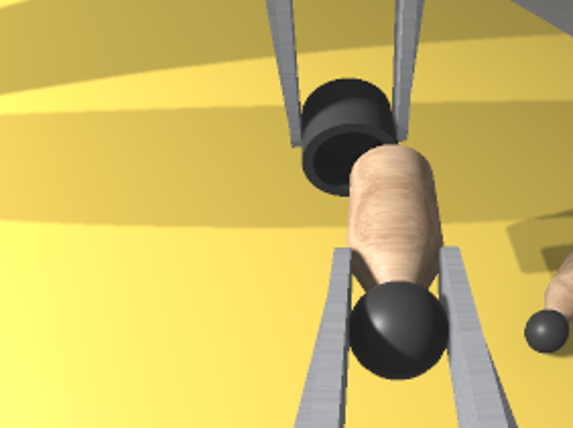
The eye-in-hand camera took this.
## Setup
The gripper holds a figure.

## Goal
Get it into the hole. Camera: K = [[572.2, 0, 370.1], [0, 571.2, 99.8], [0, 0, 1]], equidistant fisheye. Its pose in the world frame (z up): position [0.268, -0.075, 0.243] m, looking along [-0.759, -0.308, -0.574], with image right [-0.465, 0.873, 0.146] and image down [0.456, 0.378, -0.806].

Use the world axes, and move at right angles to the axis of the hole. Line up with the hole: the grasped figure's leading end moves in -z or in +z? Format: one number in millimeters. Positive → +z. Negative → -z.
-20.7

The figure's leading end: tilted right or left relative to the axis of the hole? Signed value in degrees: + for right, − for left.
5

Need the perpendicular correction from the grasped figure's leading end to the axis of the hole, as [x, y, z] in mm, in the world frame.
[4.4, -6.5, -20.7]

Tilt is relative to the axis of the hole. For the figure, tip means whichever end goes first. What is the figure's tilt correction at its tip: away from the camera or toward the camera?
The tip needs 10° toward the camera.

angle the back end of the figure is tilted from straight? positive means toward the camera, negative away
+10°

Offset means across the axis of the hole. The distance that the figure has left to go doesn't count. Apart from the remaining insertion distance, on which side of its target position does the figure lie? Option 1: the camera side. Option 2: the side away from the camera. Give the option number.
1

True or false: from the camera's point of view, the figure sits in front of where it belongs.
True

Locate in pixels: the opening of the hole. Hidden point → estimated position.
(351, 162)

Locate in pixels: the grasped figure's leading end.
(392, 179)

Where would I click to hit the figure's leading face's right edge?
(431, 175)

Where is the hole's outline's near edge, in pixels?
(346, 132)

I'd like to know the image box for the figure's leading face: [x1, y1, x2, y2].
[352, 145, 431, 209]

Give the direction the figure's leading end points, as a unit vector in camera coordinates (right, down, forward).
[0.01, -0.45, 0.89]

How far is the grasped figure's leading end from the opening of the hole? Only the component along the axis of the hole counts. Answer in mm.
30.2 mm

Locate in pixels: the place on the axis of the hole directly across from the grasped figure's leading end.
(358, 223)

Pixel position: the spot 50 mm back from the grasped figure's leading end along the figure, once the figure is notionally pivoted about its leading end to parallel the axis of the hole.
(416, 315)

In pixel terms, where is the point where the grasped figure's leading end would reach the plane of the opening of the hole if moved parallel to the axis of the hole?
(381, 119)

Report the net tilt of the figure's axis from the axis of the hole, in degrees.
11°
